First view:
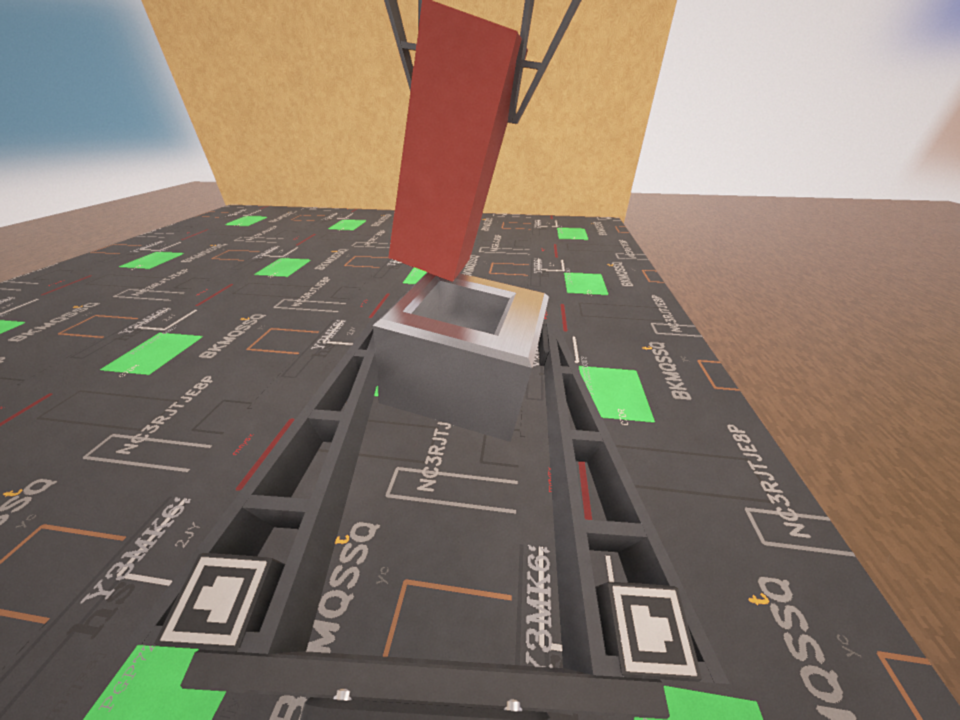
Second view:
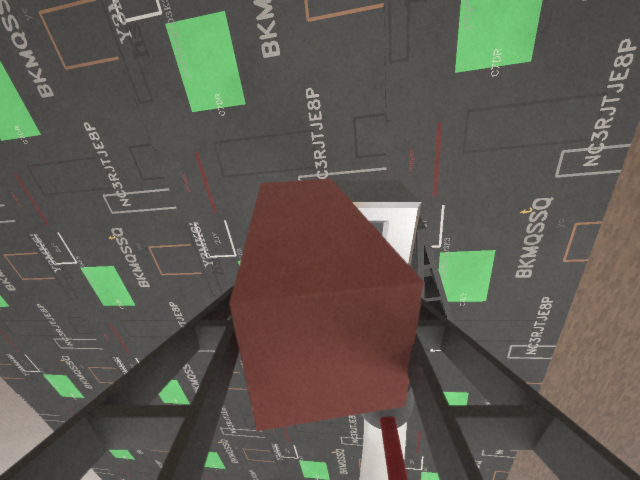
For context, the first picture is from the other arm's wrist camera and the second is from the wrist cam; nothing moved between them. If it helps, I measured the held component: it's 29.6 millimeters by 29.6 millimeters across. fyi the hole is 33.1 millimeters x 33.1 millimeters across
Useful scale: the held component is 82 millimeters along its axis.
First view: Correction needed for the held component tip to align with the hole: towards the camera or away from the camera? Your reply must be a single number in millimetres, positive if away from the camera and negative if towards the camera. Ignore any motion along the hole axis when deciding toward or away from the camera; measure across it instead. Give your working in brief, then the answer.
The first view: tip at x=431, y=259, hole at x=464, y=301
The second view: tip at x=298, y=213, hole at x=347, y=254
Let g be the gap along the axis, d the offset away from the first view's camera, and s the offset to the right in the first view
s ≈ -15.4 mm
In the first view it looks 17.2 mm out along the axis: 0.88 g + 0.48 d + 0.03 s = 17.2
In the second view it looks -21.9 mm out along the axis: 0.51 g - 0.86 d - 0.08 s = -21.9
Solving: g = 4.1 mm, d = 29.3 mm
Answer: -29.3
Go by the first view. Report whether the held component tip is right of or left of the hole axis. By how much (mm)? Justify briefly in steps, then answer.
Tip at x=431, y=259, hole at x=464, y=301
Gap along the axis ≈ 4.1 mm
Pushed straight in, it lands at x=431, y=267
Its miss has a component of 35.3 px left
Scale that way ≈ 2.28 px/mm
Offset = 35.3 / 2.28 = 15.5 mm
Answer: left, 15.5 mm
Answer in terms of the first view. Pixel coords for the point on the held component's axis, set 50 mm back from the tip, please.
x=457, y=136
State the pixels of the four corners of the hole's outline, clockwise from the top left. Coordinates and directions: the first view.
x=440, y=276, x=510, y=293, x=494, y=331, x=409, y=310
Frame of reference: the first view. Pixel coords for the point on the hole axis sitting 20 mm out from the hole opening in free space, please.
x=469, y=254
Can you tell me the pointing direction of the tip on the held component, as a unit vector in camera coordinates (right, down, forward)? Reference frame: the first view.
[-0.28, 0.76, 0.59]
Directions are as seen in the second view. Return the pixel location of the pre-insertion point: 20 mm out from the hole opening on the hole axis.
x=352, y=277
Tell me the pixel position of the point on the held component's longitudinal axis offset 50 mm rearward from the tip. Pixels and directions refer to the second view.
x=311, y=270
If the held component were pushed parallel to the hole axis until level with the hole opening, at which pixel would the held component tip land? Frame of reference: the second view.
x=299, y=210
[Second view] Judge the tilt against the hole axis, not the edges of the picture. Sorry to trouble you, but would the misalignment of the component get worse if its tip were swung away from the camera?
Yes
